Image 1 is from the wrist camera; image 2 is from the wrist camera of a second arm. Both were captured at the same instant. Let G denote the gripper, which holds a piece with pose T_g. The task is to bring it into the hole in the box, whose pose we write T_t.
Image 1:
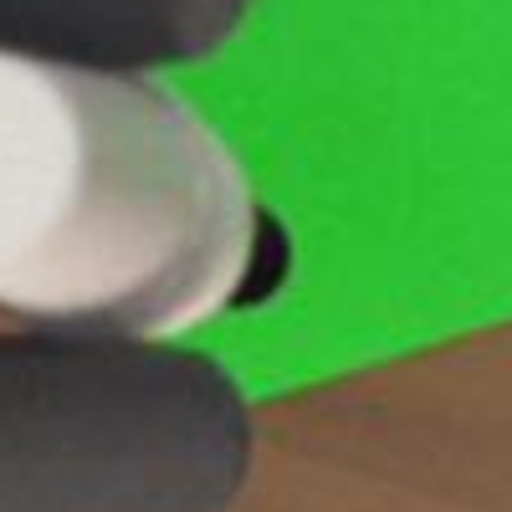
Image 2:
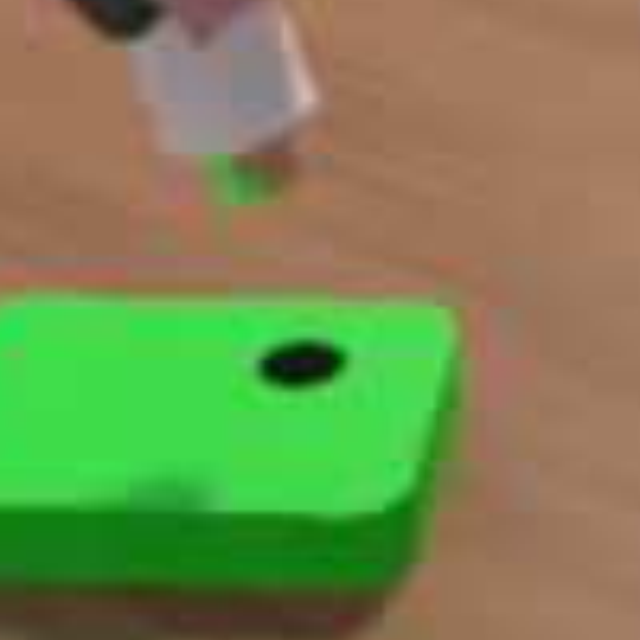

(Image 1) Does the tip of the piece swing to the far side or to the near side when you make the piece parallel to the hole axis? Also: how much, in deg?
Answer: Near side, 13°

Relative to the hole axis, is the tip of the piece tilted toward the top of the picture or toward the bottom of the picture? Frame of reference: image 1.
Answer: Down

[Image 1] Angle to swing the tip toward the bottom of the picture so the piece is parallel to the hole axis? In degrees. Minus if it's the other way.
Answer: -3

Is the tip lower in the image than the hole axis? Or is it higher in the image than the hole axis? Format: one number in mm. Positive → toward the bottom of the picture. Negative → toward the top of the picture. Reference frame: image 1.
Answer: -2.5

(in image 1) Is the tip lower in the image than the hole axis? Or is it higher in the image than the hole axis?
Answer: Higher

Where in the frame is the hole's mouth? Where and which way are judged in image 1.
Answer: (238, 254)

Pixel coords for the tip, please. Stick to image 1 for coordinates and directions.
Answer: (154, 228)

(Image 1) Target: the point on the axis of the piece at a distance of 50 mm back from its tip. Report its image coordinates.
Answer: (12, 172)

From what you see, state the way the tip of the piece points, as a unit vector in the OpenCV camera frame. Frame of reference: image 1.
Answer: [0.03, 0.06, 1.00]

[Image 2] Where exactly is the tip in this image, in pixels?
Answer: (262, 180)

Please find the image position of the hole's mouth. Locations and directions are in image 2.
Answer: (301, 364)

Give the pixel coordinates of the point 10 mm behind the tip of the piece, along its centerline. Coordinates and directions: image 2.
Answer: (227, 86)

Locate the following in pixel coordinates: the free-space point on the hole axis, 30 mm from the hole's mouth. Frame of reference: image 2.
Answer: (268, 91)

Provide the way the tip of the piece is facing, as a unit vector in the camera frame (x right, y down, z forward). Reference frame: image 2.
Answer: [0.30, 0.81, 0.50]

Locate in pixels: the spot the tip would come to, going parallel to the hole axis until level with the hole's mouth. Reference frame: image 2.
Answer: (287, 376)

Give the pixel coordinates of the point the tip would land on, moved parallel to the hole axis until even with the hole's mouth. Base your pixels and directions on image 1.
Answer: (241, 224)
